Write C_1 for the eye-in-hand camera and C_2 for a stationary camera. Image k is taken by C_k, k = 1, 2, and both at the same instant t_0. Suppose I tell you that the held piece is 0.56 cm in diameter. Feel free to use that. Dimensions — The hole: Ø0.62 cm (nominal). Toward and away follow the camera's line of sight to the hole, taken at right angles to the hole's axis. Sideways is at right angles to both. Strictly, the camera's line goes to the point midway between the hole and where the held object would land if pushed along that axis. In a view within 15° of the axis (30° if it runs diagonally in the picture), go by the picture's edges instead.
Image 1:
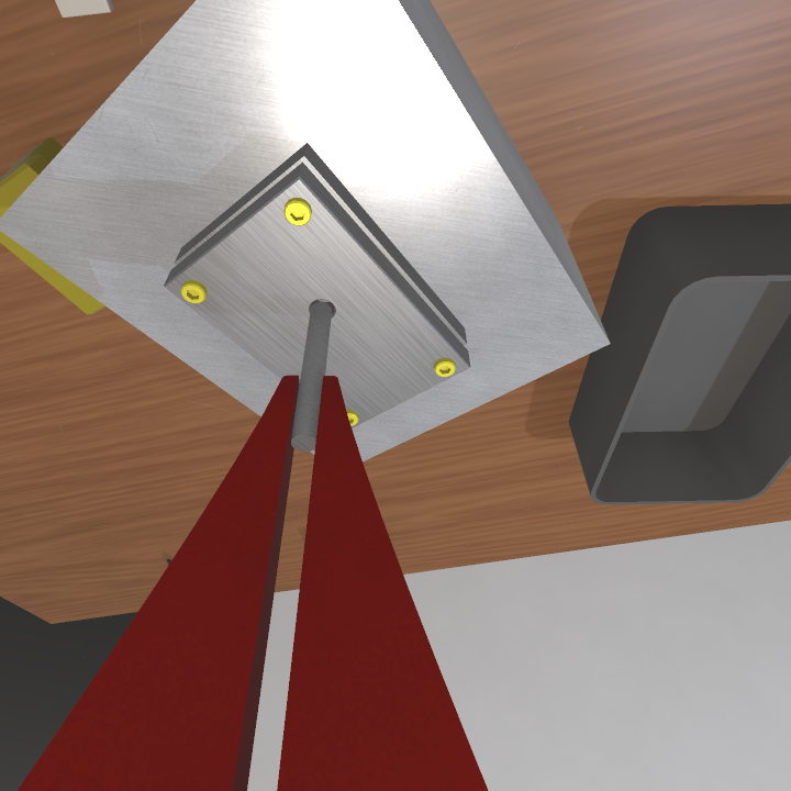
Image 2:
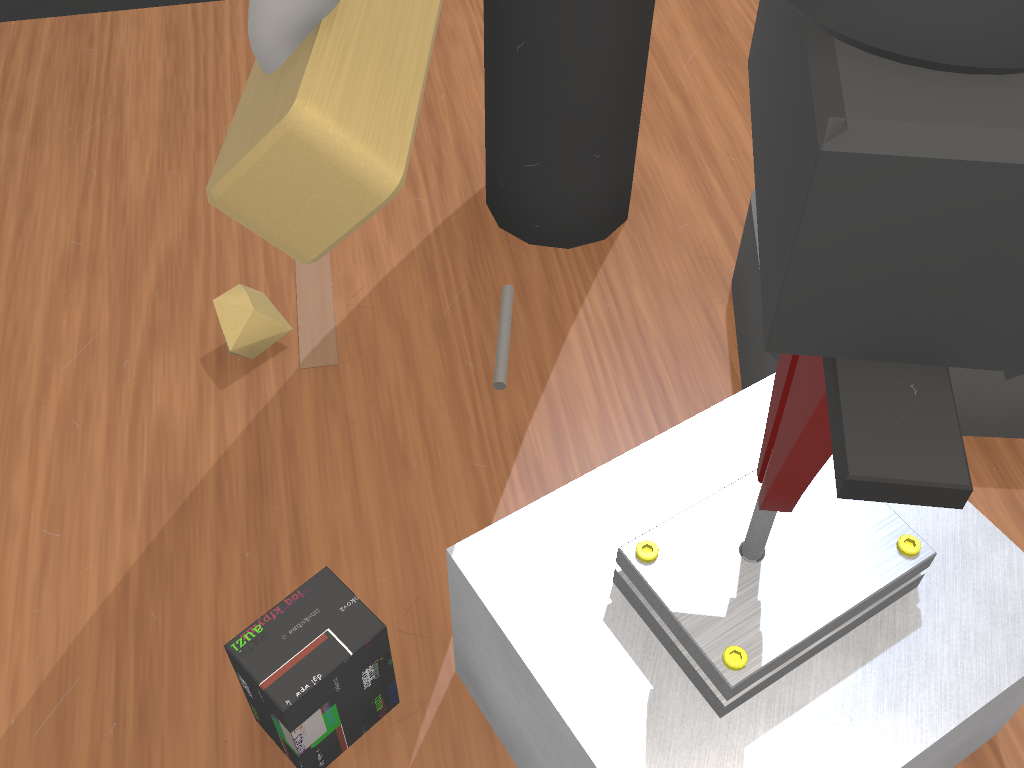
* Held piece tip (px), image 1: [321, 310]
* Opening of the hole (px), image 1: [322, 310]
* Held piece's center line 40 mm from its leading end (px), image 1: [306, 425]
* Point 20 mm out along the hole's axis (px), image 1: [315, 361]
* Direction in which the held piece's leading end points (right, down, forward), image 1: [-0.02, -0.72, 0.70]
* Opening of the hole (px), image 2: [752, 551]
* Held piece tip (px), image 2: [752, 551]
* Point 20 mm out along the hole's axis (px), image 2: [766, 509]
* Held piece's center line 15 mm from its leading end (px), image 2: [762, 520]
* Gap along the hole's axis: 0.2 mm
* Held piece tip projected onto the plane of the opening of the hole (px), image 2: [752, 551]
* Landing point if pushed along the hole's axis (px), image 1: [321, 310]
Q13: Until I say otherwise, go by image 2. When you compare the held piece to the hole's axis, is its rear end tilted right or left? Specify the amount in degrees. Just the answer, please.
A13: 0 deg
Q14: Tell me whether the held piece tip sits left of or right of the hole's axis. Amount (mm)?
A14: Right, 0.1 mm
